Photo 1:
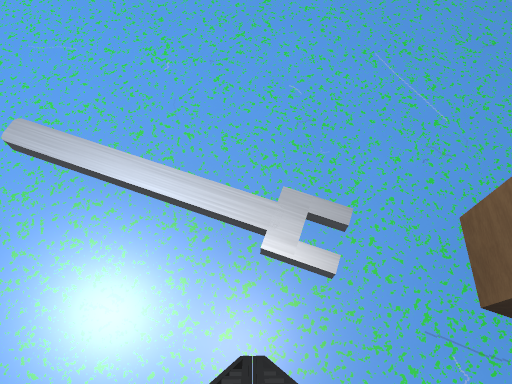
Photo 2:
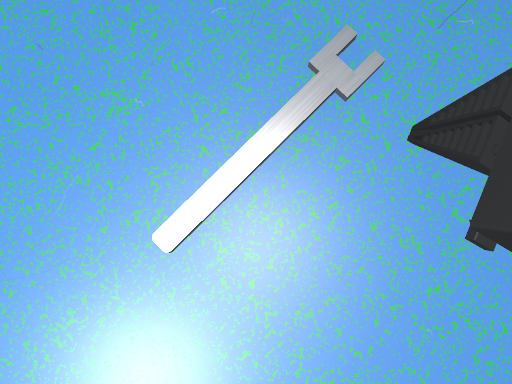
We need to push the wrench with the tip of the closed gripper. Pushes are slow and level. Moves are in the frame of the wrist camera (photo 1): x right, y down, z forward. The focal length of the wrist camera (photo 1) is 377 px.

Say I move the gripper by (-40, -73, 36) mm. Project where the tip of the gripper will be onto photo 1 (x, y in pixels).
(164, 160)

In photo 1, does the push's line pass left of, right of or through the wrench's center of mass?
Through it

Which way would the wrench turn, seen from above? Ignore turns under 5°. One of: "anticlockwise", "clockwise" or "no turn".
no turn
